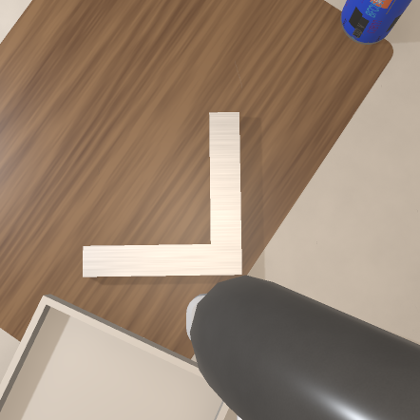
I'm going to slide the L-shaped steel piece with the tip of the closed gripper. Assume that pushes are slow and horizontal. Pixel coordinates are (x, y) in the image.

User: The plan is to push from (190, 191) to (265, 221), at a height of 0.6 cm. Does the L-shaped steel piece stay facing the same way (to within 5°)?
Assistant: No.
